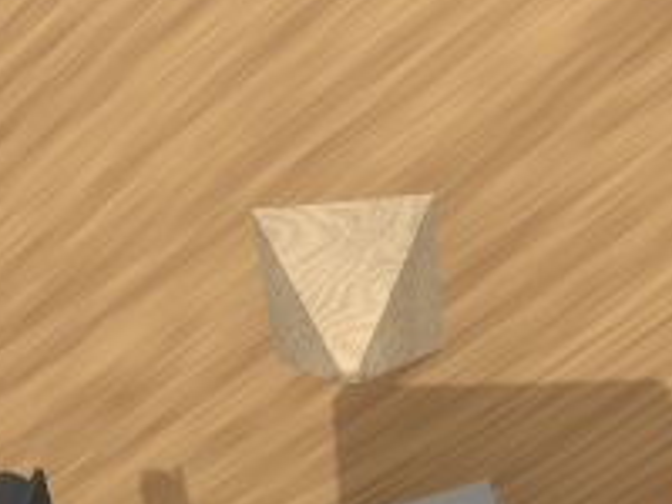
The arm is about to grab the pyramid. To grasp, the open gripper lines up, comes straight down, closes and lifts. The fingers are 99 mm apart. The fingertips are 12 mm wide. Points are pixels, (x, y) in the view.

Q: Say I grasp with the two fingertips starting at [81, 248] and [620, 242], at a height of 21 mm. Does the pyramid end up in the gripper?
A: No.
